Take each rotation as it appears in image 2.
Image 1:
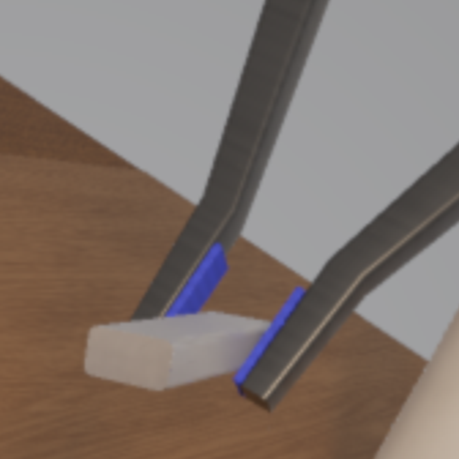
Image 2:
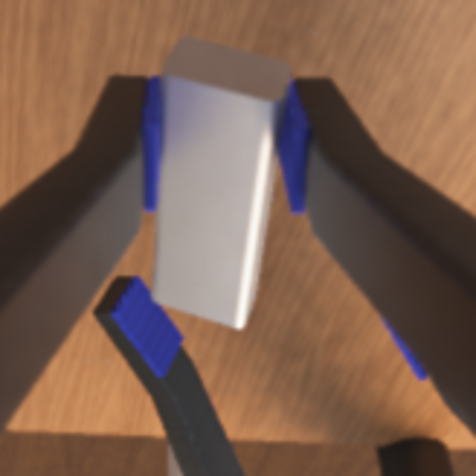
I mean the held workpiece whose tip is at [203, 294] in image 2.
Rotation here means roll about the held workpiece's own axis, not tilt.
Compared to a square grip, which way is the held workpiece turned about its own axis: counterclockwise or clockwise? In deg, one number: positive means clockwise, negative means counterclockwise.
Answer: 18.3
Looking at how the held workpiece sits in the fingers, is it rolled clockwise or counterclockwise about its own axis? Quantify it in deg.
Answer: Clockwise, 18.3°
